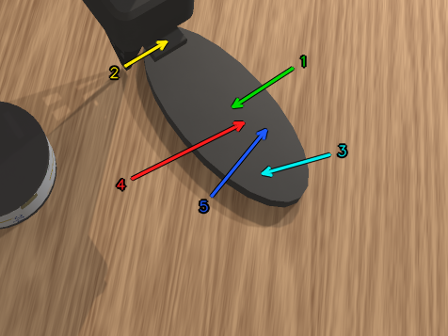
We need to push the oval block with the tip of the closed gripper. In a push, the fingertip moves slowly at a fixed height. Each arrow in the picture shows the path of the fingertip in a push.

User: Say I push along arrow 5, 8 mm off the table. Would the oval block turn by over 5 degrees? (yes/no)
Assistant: yes

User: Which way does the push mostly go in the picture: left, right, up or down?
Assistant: up
